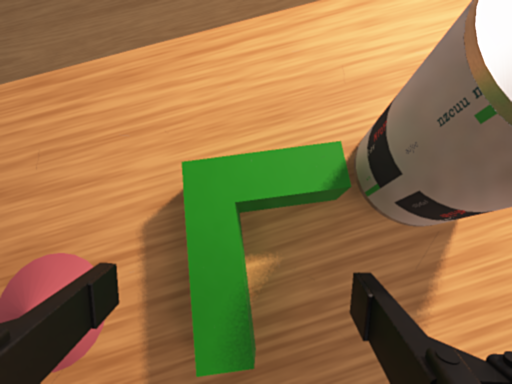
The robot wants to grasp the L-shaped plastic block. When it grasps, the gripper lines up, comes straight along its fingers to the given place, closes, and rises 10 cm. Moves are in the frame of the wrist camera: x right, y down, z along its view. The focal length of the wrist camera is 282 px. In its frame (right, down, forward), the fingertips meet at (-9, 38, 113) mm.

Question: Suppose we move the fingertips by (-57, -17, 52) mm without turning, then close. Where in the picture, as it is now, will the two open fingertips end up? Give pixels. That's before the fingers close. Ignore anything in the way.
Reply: (63, 226) and (221, 231)

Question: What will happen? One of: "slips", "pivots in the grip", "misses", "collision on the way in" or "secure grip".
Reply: collision on the way in

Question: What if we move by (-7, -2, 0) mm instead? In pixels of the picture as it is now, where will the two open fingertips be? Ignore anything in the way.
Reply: (100, 277) and (332, 286)

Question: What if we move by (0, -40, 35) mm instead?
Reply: (150, 185) and (328, 190)
